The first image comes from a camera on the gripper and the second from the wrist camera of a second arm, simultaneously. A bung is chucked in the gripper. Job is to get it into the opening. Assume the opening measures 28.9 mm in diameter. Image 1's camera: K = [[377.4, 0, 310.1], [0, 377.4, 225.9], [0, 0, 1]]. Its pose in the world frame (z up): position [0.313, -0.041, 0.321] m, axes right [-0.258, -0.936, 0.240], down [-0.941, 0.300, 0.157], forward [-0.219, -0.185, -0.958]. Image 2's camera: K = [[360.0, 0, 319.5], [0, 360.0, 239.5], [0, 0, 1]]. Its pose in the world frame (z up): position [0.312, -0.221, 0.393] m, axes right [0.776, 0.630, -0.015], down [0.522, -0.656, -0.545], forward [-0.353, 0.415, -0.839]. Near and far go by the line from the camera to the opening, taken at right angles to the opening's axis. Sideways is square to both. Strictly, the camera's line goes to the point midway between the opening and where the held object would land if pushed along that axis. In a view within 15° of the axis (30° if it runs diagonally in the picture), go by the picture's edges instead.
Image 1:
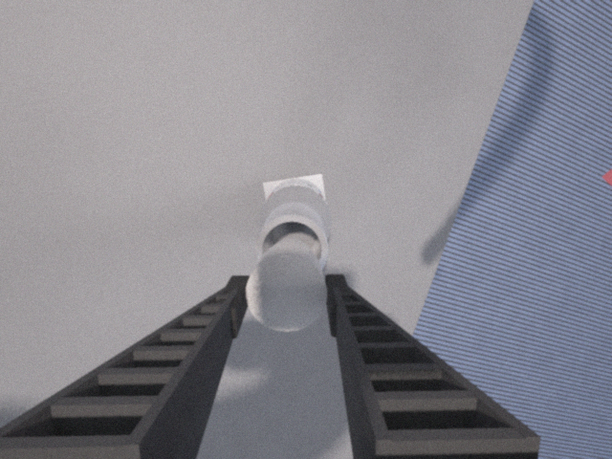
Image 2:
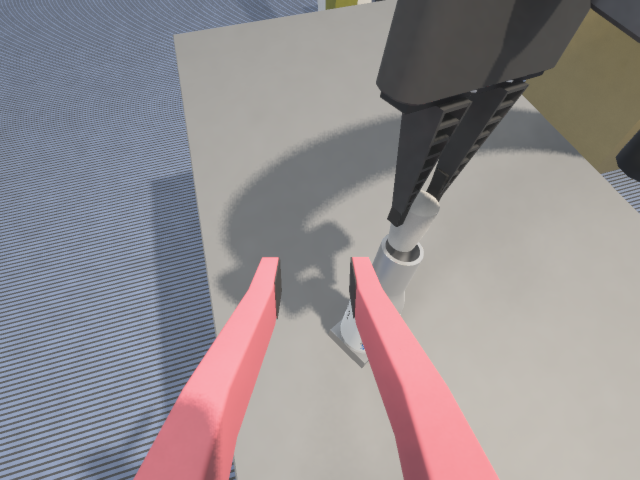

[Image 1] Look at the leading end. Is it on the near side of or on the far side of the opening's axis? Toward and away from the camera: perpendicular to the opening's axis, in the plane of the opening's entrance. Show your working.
Image 1: leading end at (291, 260), opening at (292, 250)
Image 2: leading end at (401, 241), opening at (402, 248)
Let g be the gap along the axis, d the offset away from image 1's camera, and s the offset to the right in image 1
s ≈ 0.1 mm
In image 1 it looks 4.8 mm out along the axis: 0.26 g + 0.97 d = 4.8
In image 2 it looks 4.1 mm out along the axis: 0.72 g + 0.38 d - 0.58 s = 4.1
Solving: g = 3.7 mm, d = 4.0 mm
So: Far side

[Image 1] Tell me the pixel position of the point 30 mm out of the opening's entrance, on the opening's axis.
(289, 269)

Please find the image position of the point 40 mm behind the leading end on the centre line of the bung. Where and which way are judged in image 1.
(286, 291)

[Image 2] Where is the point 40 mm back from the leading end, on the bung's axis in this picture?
(418, 204)

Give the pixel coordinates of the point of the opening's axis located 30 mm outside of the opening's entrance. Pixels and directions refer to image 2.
(415, 222)

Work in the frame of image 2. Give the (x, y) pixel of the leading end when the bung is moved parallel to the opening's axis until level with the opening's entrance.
(399, 244)

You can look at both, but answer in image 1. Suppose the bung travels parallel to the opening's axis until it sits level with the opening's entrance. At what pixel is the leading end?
(291, 258)
